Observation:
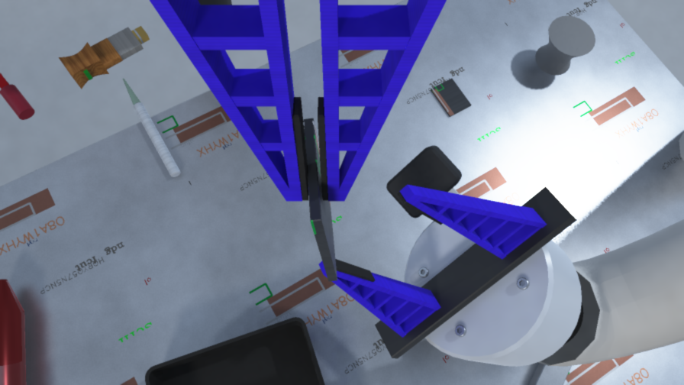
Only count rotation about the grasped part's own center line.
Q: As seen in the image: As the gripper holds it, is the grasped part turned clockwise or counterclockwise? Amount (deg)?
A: 5 degrees counterclockwise

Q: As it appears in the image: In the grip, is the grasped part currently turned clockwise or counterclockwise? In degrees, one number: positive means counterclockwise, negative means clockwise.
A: 5

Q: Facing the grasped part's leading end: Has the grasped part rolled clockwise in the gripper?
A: Yes
